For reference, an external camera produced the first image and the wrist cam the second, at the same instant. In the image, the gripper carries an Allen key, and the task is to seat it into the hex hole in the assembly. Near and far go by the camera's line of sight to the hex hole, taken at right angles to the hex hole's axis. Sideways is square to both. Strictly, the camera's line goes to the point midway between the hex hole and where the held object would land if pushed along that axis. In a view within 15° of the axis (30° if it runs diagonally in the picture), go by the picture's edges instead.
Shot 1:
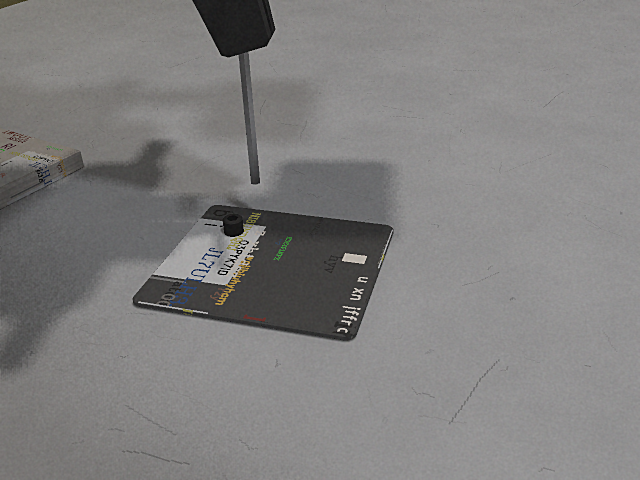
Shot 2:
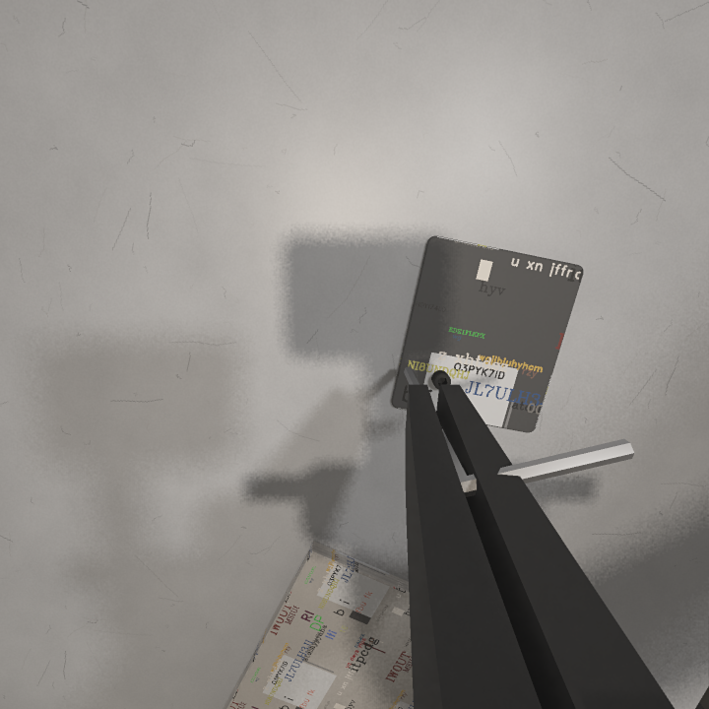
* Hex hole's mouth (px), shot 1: (232, 218)
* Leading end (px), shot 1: (255, 182)
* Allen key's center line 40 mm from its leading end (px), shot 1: (244, 69)
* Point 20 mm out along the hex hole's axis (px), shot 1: (226, 164)
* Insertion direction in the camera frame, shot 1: [0.03, 0.85, 0.53]
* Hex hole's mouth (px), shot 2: (442, 382)
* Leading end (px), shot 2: (408, 370)
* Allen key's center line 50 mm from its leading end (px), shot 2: (432, 419)
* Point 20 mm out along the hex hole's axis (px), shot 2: (454, 398)
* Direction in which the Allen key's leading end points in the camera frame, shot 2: [0.00, -0.23, 0.97]
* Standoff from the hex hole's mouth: 6.2 mm
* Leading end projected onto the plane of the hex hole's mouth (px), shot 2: (406, 366)
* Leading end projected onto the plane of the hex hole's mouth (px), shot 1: (257, 198)
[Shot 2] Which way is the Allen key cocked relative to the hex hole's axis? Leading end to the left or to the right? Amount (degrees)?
0°
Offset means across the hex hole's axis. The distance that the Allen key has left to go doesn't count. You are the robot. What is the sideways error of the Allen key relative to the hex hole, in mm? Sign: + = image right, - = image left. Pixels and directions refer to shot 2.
-8.6 mm
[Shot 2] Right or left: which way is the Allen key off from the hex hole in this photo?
It's off to the left.
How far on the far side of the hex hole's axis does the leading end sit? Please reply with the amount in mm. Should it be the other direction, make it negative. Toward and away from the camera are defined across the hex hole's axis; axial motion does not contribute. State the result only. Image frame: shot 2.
-12.4
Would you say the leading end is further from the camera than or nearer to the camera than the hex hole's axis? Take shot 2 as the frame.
Nearer
